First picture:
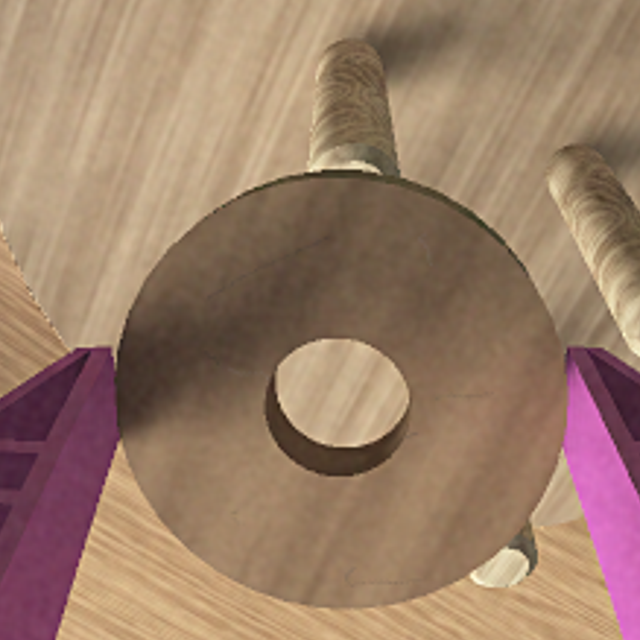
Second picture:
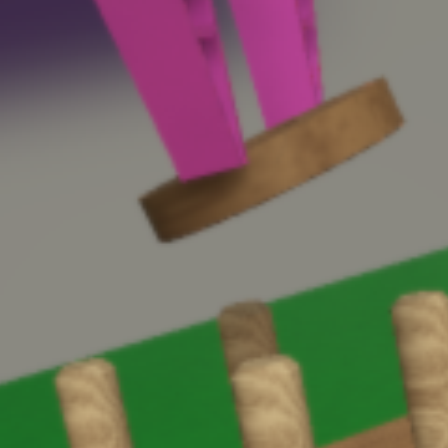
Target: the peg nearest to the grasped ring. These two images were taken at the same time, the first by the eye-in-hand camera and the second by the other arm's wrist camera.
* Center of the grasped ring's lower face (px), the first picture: [343, 384]
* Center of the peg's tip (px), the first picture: [354, 193]
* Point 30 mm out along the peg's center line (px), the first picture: [359, 316]
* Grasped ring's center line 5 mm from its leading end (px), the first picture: [339, 400]
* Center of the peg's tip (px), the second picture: [263, 361]
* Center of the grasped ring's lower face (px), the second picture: [281, 182]
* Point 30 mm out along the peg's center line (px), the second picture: [225, 172]
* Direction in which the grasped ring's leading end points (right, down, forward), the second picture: [0.44, 0.87, 0.23]
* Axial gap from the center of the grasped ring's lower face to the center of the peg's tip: 27 mm
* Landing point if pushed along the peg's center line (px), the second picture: [313, 357]
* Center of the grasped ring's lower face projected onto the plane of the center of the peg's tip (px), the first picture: [342, 262]

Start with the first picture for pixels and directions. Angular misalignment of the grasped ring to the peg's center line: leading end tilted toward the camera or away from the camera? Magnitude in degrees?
Away, 14°

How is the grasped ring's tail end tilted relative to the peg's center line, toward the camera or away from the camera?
Toward

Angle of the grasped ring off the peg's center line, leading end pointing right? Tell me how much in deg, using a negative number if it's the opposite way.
4

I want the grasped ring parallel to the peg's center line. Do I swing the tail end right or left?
Right

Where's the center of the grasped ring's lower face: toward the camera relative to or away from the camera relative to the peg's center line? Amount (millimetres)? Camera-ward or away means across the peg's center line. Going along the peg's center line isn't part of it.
Away, 9 mm

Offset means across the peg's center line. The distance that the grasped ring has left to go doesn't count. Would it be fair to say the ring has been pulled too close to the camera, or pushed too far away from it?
pushed
